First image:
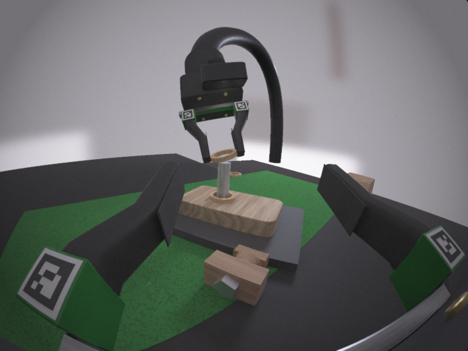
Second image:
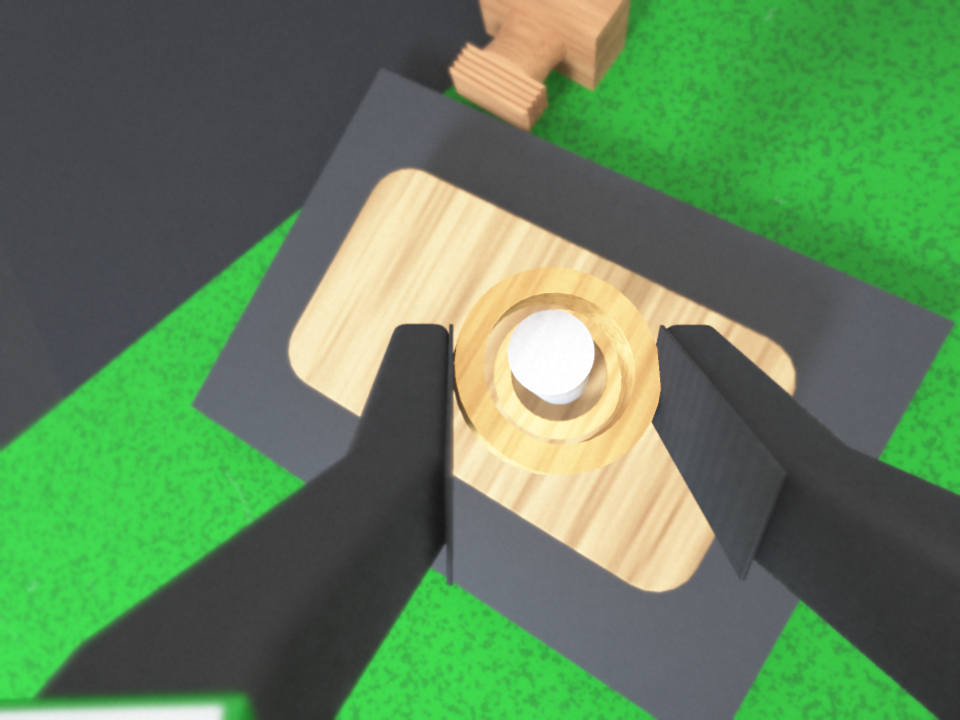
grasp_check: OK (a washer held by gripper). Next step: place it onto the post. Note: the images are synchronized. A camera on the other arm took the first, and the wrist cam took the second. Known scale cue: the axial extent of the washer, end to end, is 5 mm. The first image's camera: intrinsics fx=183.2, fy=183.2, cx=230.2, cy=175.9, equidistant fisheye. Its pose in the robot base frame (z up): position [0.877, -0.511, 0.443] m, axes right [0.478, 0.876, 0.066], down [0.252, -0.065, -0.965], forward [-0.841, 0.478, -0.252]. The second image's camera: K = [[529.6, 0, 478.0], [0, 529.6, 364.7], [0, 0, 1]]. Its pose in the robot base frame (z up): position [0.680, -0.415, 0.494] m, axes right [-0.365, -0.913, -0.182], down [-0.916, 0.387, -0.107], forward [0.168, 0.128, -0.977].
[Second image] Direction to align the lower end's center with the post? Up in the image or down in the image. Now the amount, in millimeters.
4 mm up
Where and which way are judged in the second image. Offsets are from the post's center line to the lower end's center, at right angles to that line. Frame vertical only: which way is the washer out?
Toward the bottom
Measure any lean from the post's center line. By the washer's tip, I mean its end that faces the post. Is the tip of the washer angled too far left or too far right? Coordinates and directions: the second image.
Too far left
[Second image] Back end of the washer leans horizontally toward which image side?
Right
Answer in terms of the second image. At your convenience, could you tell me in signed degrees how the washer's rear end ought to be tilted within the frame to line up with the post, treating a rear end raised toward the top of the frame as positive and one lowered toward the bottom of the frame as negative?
-7°
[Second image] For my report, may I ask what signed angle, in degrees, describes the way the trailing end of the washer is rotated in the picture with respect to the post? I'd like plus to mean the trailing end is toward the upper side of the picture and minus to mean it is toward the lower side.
+7°
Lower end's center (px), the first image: (224, 157)
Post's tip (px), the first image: (224, 162)
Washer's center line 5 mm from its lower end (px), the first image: (223, 153)
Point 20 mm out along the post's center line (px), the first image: (225, 145)
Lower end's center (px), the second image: (551, 373)
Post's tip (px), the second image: (550, 351)
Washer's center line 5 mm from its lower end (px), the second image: (560, 366)
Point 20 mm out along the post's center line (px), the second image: (542, 331)
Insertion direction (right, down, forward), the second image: [0.18, 0.11, 0.98]
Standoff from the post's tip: 5 mm
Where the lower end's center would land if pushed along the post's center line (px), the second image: (552, 376)
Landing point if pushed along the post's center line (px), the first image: (223, 161)
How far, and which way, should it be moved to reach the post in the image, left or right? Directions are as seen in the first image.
1 mm right
